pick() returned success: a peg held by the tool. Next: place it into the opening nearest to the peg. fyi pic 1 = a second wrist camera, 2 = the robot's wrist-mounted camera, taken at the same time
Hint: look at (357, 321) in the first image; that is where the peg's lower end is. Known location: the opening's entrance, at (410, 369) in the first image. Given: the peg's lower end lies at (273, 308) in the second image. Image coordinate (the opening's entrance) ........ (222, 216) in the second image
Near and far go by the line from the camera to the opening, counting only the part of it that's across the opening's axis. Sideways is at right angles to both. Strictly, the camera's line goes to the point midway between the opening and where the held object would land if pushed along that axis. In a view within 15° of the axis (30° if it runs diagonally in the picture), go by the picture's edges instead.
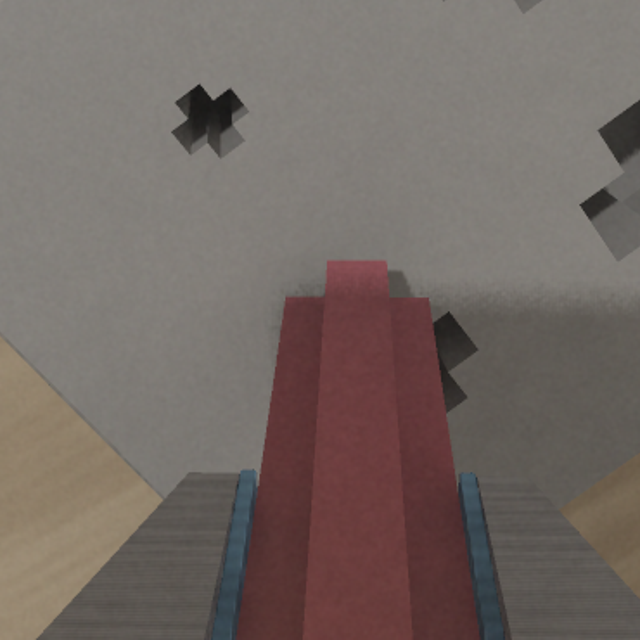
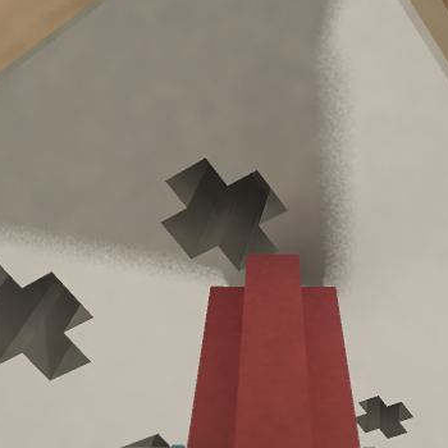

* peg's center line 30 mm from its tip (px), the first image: (357, 570)
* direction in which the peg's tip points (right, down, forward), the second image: [0.03, -0.36, 0.93]
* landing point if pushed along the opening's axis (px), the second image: (279, 282)
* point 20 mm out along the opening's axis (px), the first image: (460, 487)
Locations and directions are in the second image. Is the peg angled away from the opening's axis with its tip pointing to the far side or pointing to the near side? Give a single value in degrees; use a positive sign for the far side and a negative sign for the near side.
+9
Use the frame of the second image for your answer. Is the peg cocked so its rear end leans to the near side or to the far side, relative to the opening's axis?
near side
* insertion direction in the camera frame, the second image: [0.19, -0.46, 0.87]
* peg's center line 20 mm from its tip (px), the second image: (273, 431)
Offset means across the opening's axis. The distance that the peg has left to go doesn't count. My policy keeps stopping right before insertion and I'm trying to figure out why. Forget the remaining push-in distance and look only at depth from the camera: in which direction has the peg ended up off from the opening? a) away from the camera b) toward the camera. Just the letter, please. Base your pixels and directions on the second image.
a
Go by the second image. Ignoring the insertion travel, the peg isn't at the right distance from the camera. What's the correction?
Bring it closer to the camera.
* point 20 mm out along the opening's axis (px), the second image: (176, 328)
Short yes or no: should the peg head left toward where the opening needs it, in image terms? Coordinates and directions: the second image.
Yes
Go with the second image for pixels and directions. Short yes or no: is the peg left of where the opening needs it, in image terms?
No
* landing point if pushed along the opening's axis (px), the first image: (349, 300)
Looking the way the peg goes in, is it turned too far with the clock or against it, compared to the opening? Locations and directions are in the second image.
With it
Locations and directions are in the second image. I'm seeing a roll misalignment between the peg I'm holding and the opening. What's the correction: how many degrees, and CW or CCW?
35° CCW
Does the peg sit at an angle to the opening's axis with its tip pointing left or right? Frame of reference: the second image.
left
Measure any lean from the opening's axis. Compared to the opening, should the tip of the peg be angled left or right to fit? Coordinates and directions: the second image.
Right.
